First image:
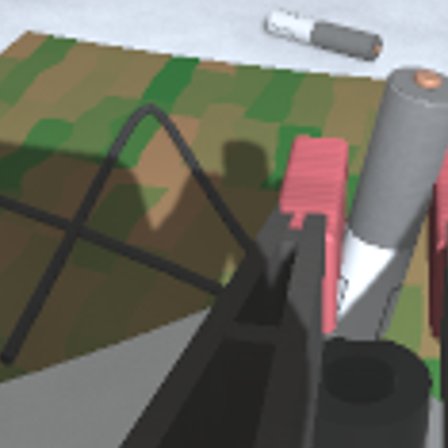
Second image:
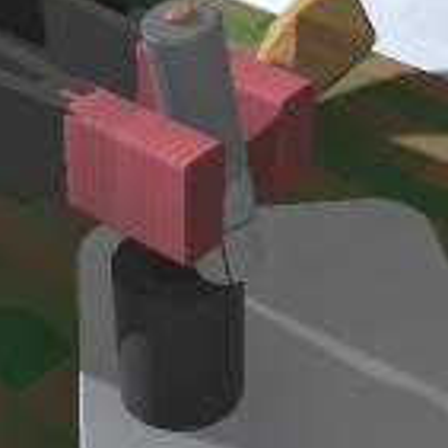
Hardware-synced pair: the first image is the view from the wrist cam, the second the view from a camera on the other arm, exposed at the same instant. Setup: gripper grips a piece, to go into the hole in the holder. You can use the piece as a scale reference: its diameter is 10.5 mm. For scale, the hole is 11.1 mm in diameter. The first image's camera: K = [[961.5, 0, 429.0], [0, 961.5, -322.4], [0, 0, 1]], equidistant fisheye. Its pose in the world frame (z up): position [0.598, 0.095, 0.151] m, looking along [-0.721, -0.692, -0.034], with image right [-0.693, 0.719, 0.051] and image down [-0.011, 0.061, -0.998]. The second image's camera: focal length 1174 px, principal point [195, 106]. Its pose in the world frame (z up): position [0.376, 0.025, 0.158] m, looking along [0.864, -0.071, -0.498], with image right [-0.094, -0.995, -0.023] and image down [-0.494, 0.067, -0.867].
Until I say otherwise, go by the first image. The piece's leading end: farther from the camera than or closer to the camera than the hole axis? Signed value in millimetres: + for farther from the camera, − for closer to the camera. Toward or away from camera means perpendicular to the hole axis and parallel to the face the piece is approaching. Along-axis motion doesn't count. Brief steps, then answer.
The first image: lower end at [354, 320], hole at [359, 378]
The second image: lower end at [229, 259], hole at [177, 260]
Let g be the gap along the axis, d the offset away from the first image's camera, and s the offset to the right in the first image
s ≈ -0.9 mm
In the first image it looks 9.4 mm out along the axis: 0.72 g + 0.69 d = 9.4
In the second image it looks -0.2 mm out along the axis: 0.8 g - 0.39 d - 0.46 s = -0.2
Solving: g = 3.9 mm, d = 9.6 mm
Answer: 9.6
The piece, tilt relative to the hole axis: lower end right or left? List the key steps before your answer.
Lower end at [354, 320]
30 mm back along its center line: [401, 168]
If it were straight, that would be at [359, 160]
The difference has a component of 42.5 px right
At about 7.27 px/mm, that's 42.5 / 7.27 = 5.8 mm
Its top leans asin(5.8 / 30) = 11° that way, so its lower end points left
Answer: left
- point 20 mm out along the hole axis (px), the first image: [362, 278]
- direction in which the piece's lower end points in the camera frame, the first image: [-0.25, 0.97, 0.05]
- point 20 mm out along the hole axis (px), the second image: [173, 151]
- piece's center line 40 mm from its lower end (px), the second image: [185, 43]
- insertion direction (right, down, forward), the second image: [0.02, 0.87, 0.50]
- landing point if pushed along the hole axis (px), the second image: [229, 280]
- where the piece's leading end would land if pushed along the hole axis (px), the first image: [354, 338]
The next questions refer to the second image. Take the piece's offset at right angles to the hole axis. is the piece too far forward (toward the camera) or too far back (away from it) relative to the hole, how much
too far forward, 5.2 mm
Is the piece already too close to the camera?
Yes
